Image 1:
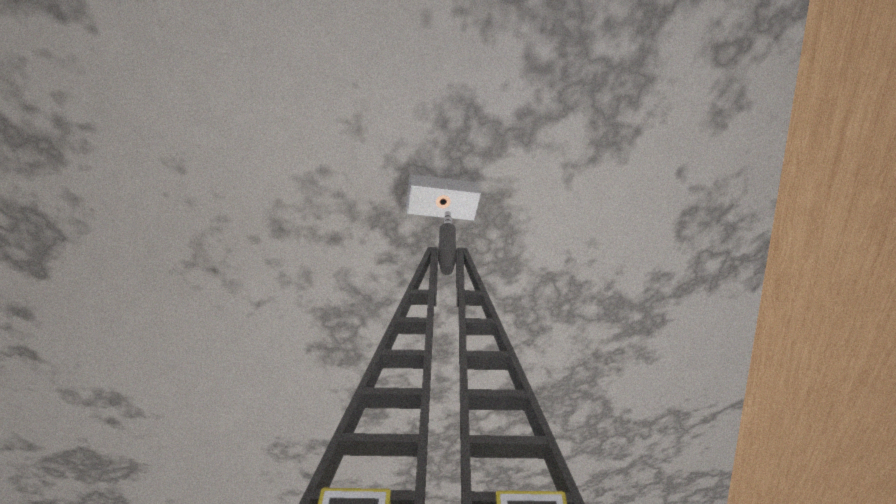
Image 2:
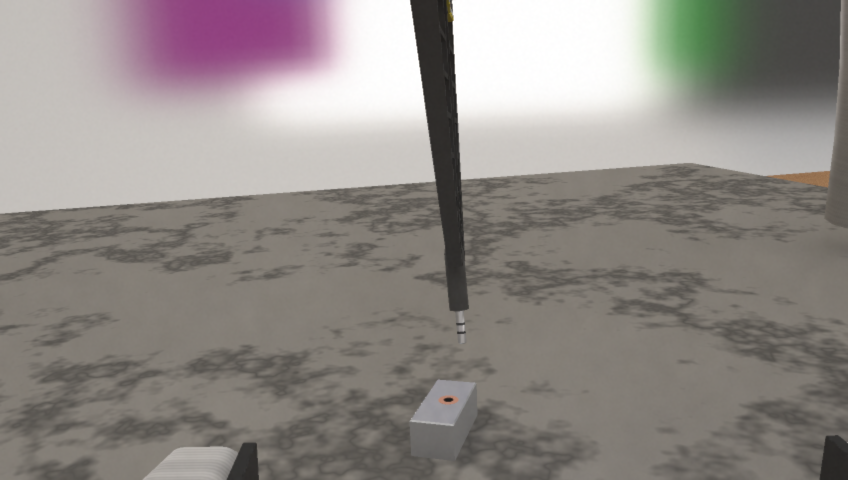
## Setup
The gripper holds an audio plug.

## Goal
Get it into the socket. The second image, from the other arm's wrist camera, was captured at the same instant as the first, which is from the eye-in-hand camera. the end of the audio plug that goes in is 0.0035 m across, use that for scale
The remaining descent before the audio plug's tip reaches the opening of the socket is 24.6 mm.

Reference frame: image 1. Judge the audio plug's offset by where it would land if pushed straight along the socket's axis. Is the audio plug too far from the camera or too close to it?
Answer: Too close to the camera, by 6.4 mm.
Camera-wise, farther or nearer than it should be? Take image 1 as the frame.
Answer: Nearer
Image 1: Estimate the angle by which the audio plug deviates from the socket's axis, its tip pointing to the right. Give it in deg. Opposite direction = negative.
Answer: 8
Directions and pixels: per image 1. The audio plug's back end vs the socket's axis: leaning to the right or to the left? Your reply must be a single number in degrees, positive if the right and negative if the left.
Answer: -8
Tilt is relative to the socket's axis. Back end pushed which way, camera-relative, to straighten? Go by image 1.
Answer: Toward the camera.
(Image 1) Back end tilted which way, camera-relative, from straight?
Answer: Away from the camera.
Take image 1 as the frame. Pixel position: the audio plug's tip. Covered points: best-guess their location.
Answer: [447, 213]
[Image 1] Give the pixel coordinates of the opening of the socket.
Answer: [443, 201]
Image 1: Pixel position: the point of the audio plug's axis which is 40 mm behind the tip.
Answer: [447, 265]
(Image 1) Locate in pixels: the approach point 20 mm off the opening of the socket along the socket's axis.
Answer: [447, 219]
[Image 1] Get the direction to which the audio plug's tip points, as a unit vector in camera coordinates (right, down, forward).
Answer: [0.01, -0.63, 0.78]
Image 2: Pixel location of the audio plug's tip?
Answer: [462, 343]
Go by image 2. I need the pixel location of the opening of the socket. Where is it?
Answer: [448, 399]
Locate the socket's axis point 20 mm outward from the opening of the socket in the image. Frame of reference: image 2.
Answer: [446, 354]
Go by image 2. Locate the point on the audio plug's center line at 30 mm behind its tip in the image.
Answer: [455, 269]
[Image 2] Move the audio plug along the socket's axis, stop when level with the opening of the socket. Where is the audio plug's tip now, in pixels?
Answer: [464, 399]
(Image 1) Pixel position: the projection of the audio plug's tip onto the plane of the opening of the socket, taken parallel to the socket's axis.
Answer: [442, 191]
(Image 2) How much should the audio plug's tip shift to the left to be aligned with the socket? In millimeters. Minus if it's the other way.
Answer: 6.5
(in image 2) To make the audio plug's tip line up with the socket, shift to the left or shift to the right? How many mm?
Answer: Left, 6.5 mm
